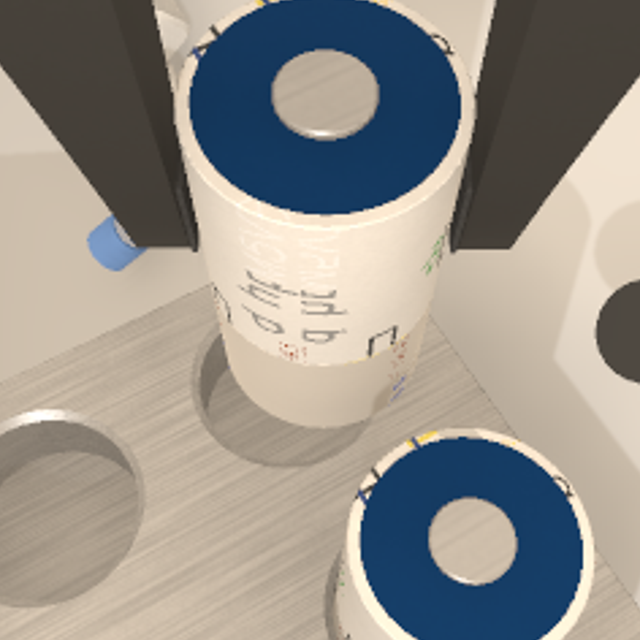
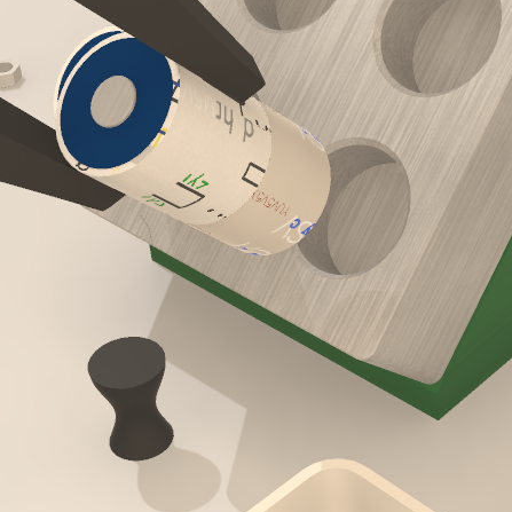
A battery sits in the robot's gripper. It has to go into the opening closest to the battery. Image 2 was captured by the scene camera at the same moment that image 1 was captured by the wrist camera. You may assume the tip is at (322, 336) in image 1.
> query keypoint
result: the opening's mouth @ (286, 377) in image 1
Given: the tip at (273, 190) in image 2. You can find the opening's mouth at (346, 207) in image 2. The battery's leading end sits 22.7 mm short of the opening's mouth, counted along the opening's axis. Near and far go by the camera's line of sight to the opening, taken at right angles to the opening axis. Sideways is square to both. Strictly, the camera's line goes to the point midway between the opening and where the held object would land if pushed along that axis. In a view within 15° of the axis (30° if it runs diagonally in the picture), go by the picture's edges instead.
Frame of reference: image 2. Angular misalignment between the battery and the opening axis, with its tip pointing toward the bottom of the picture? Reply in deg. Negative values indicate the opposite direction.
2
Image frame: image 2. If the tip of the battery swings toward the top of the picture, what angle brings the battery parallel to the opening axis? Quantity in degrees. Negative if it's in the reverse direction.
2
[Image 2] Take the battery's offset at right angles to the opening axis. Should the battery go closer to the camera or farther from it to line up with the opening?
Closer
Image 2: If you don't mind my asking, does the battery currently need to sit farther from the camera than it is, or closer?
closer
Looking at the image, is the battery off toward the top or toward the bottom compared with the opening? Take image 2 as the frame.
It's off toward the bottom of the image.
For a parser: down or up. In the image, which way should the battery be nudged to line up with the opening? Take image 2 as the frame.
up
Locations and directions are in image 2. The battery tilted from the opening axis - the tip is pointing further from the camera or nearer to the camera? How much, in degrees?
1° nearer
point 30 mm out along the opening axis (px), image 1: (285, 300)
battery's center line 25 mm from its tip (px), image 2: (213, 156)
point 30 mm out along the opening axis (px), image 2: (280, 175)
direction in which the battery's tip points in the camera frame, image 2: [0.46, 0.30, 0.83]
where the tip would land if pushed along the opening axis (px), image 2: (322, 213)
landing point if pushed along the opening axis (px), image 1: (319, 391)
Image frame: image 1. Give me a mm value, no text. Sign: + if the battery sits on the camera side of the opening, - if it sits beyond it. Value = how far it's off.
2.8
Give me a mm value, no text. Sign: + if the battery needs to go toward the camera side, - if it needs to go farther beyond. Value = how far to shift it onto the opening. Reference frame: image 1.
-2.8
